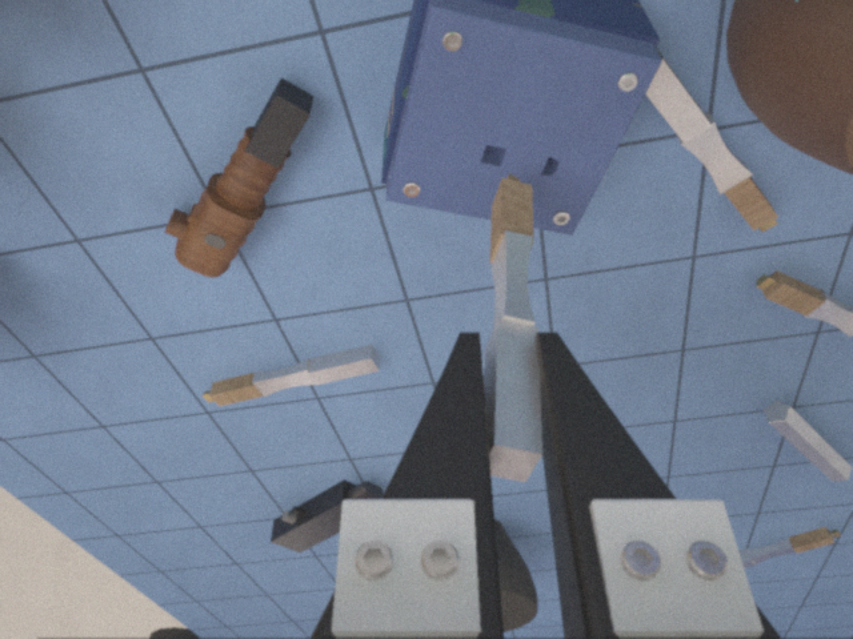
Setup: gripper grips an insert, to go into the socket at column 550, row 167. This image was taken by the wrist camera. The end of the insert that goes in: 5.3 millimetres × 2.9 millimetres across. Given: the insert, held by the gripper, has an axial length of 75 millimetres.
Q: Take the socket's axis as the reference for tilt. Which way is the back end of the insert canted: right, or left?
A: It's canted left.
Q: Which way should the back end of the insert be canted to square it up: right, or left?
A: It should be canted right.
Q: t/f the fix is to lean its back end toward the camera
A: false
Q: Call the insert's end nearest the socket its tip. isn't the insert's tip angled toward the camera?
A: no
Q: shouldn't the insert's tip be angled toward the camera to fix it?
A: yes
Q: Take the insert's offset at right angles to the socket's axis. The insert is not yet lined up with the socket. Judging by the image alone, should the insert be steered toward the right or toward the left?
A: Toward the right
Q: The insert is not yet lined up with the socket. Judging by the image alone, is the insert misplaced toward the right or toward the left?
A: Toward the left
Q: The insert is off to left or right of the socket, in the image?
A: Left
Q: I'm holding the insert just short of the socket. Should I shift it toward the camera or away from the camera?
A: I should shift it away from the camera.
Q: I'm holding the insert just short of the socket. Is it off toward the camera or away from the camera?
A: It's off toward the camera.
